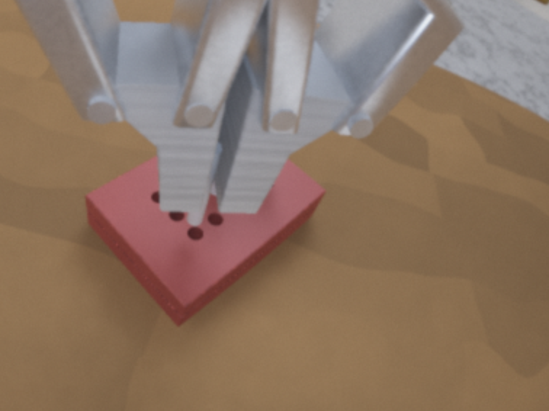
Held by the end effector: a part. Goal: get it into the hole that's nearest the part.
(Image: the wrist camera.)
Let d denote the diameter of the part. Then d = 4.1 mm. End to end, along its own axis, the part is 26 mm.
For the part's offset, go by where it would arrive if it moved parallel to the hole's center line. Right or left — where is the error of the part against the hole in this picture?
Left
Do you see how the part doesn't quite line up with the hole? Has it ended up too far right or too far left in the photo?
It's ended up too far left.
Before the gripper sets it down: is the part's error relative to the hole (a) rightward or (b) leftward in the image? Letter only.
b
